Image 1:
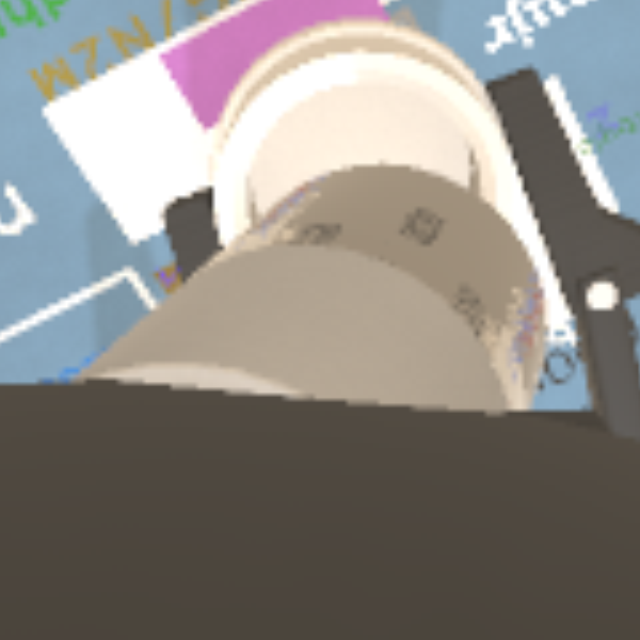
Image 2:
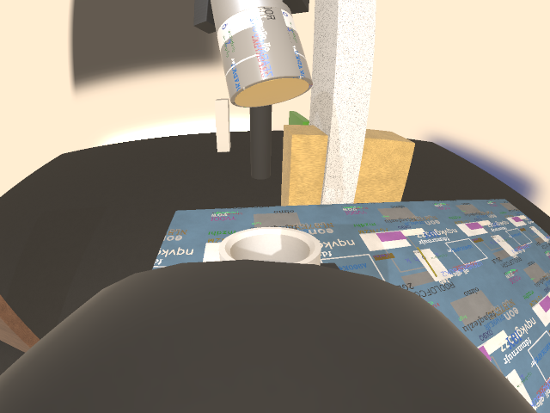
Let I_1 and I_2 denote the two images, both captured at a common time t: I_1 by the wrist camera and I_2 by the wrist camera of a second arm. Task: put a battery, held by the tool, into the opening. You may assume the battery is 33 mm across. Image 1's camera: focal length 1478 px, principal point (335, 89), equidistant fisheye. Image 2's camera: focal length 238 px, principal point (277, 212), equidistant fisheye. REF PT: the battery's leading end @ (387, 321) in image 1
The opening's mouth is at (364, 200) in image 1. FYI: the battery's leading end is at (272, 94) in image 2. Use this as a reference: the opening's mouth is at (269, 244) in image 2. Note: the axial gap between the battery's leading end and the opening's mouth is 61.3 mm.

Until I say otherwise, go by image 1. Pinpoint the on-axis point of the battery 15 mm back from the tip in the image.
(356, 369)

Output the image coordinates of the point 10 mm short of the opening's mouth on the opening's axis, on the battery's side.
(367, 219)

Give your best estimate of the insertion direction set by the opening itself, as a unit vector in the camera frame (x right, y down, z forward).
[-0.02, -0.18, 0.98]

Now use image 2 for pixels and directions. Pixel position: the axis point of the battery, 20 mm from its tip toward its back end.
(261, 51)

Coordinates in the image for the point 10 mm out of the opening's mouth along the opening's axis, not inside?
(269, 221)

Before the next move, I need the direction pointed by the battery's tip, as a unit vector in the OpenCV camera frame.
[0.22, 0.96, 0.17]

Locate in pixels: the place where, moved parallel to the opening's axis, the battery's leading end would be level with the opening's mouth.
(272, 241)

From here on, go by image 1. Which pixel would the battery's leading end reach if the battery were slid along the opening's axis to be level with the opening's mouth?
(364, 177)

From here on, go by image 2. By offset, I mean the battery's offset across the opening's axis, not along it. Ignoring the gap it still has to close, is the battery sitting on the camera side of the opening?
No

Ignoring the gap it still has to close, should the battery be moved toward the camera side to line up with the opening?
Yes

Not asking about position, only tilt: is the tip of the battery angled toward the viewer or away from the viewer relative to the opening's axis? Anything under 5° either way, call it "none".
Toward

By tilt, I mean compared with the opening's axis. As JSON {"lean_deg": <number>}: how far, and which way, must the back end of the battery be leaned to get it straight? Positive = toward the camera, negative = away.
{"lean_deg": 7}

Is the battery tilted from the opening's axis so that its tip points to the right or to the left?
Right

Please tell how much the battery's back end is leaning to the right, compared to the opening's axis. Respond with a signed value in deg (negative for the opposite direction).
-12
